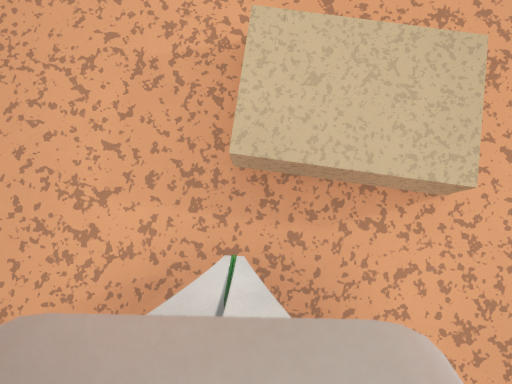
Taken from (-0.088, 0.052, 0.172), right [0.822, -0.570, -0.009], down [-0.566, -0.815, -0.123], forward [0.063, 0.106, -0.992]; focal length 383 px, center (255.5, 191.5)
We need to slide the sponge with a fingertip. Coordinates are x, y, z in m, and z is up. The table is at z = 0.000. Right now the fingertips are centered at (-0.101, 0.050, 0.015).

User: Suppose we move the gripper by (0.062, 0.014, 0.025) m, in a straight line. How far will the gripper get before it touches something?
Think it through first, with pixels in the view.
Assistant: Path of the gripper's tip: (234, 260) to (352, 131)
Height above the table: 0.015 m to 0.039 m
Nothing is in the way.
Answer: All the way

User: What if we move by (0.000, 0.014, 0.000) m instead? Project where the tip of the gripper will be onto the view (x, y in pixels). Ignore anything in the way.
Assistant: (215, 231)

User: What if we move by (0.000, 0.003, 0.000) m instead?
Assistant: (230, 254)
